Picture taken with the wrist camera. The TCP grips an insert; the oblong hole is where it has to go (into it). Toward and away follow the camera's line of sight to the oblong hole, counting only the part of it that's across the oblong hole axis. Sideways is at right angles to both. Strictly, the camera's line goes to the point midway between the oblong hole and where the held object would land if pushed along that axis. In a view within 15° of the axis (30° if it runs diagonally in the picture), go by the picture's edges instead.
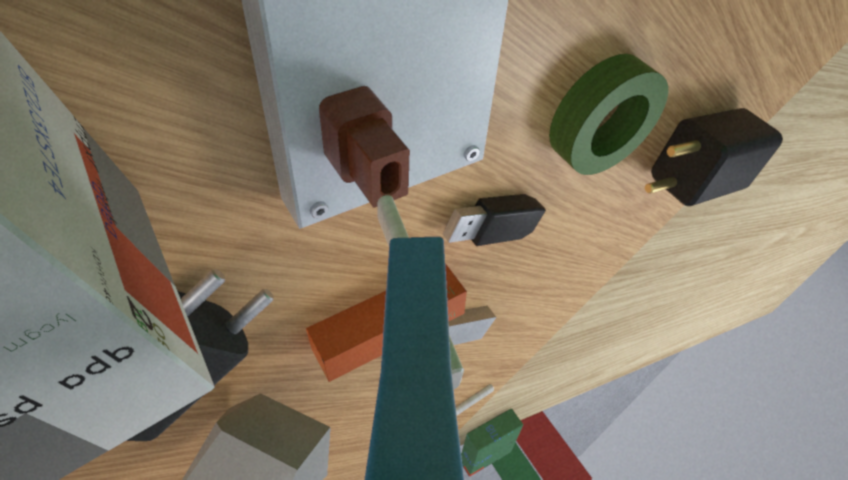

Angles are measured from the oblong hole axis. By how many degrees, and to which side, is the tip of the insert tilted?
11° to the right

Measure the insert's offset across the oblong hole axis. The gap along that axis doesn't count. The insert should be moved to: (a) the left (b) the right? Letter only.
b

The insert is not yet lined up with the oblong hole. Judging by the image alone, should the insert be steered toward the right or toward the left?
Toward the right
